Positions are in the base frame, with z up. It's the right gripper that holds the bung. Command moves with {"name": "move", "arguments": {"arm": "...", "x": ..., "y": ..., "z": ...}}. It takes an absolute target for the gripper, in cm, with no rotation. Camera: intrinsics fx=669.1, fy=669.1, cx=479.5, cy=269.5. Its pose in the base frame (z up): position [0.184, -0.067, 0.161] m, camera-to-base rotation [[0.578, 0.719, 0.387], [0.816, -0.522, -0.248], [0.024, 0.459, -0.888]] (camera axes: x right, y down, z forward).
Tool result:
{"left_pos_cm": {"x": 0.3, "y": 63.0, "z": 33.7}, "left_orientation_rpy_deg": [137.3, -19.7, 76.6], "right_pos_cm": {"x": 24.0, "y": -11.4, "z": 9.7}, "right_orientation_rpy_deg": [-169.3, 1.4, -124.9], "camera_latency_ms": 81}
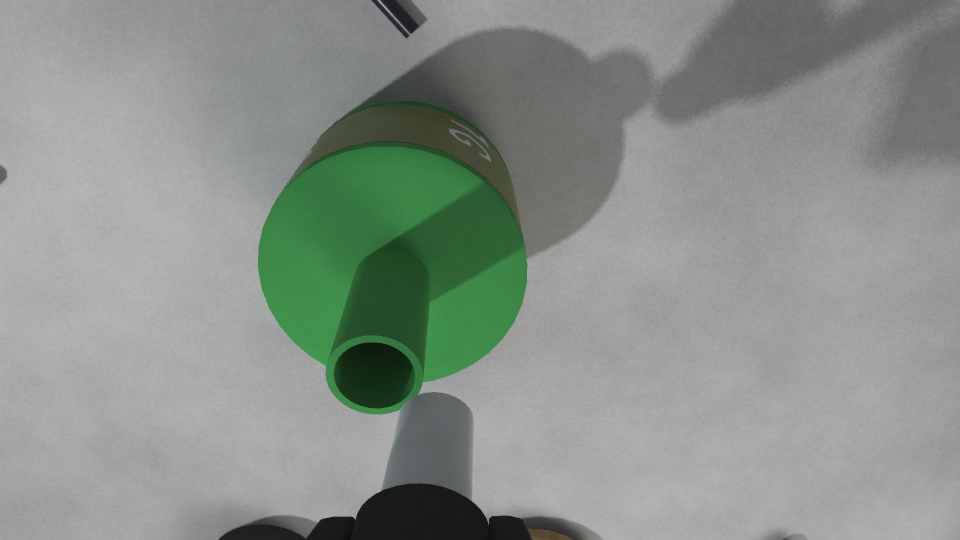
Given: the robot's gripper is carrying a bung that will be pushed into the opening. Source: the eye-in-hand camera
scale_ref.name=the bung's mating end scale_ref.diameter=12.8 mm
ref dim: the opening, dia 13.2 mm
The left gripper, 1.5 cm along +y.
{"name": "move", "arguments": {"arm": "left", "x": 0.3, "y": 64.5, "z": 33.7}}
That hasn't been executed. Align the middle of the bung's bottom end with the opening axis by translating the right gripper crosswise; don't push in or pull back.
{"name": "move", "arguments": {"arm": "right", "x": 23.0, "y": -11.9, "z": 9.7}}
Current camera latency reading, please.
81 ms
